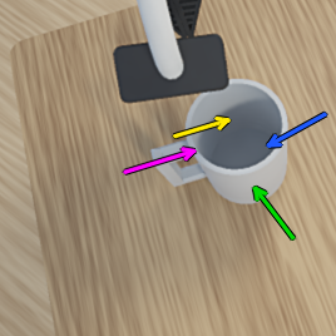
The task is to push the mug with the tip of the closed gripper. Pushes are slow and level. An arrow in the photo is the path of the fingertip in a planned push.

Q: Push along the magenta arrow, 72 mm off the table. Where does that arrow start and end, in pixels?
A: From (125, 171) to (193, 151)

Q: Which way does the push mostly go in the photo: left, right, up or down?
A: right

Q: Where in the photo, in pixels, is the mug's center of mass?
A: (235, 151)

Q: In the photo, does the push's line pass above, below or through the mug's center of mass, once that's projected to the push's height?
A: Through it

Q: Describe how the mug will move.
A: It slides along with almost no turn.
